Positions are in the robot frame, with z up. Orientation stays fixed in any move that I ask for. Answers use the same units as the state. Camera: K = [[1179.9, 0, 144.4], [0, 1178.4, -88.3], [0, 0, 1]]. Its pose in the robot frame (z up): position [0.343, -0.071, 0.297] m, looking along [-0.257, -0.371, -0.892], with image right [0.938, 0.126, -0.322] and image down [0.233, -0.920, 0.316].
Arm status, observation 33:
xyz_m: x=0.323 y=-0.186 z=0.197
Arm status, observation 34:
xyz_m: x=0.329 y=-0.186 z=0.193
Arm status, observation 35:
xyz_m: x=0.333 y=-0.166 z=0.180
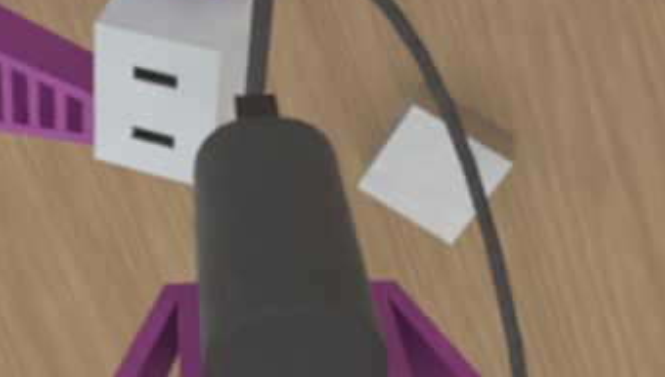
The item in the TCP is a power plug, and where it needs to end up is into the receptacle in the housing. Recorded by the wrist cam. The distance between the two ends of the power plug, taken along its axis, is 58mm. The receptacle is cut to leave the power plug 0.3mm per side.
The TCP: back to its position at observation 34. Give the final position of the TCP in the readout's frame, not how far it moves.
x=0.329 y=-0.186 z=0.193

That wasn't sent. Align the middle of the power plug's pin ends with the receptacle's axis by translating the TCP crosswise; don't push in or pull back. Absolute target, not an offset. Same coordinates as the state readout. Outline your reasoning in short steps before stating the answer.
Now at x=0.333 y=-0.166 z=0.180
Move by x=-0.018 y=-0.007 z=-0.001
x: 0.333 - 0.018 = 0.315
y: -0.166 - 0.007 = -0.173
z: 0.180 - 0.001 = 0.179
Answer: x=0.315 y=-0.173 z=0.179
